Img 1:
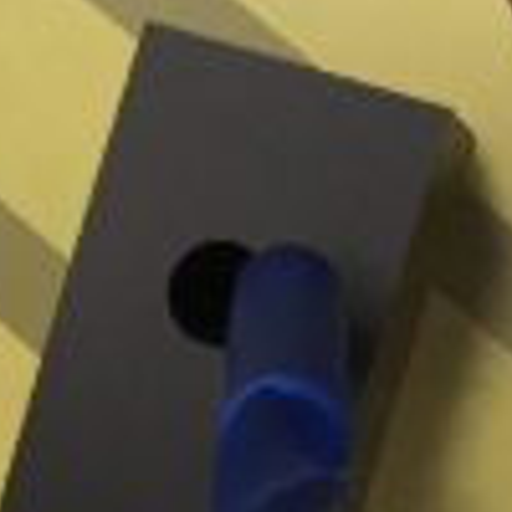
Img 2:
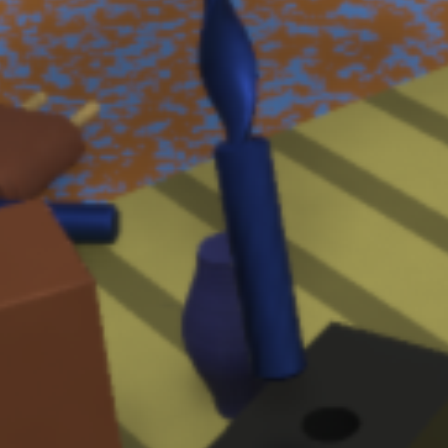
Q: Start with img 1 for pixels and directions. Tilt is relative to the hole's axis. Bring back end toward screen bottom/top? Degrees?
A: Toward screen top, 16.9°
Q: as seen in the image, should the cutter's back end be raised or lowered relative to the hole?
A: it should be raised.
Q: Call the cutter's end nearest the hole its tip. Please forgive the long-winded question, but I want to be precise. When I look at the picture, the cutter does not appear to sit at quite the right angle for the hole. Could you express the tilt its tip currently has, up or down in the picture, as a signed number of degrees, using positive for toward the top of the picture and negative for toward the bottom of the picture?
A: +16.9°
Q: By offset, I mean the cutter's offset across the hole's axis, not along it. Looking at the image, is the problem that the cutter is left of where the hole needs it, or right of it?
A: It's right of it.
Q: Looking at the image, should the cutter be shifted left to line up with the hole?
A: Yes
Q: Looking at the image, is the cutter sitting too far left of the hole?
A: No
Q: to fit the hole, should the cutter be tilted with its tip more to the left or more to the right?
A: right
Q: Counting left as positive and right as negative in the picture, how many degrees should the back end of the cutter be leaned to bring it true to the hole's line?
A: 9.9°
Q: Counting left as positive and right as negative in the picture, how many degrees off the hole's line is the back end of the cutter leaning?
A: -9.9°
